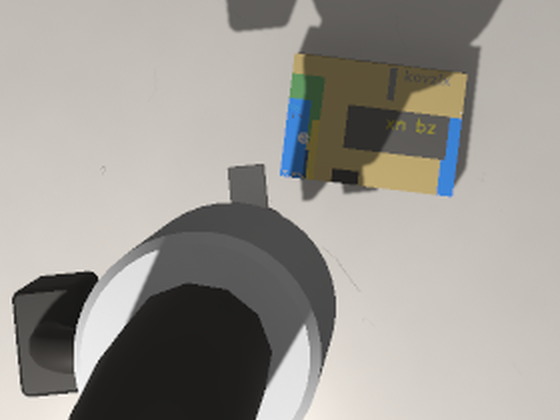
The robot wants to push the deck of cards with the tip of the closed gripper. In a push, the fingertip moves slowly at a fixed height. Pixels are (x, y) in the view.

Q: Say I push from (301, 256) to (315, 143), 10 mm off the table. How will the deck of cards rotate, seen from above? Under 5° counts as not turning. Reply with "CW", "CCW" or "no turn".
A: CW
